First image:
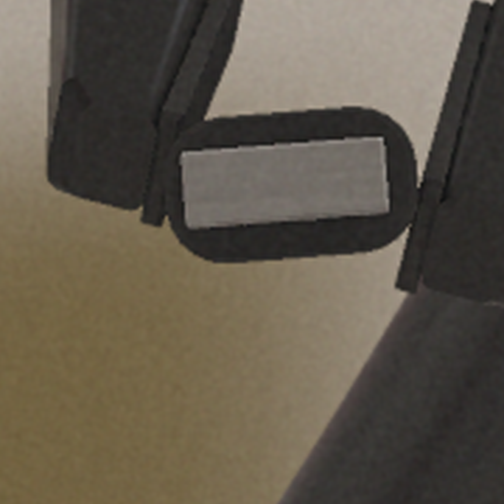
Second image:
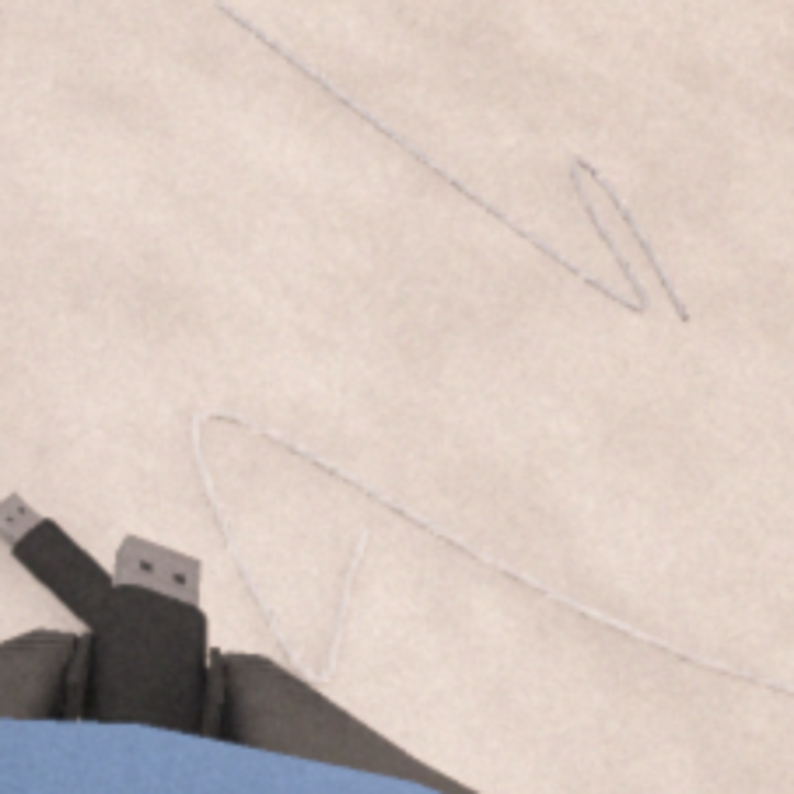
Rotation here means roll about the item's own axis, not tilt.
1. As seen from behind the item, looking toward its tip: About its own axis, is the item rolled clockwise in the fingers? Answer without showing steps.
yes
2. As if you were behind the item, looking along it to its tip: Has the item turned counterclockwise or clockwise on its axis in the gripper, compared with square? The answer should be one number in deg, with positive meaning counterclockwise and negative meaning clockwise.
-19
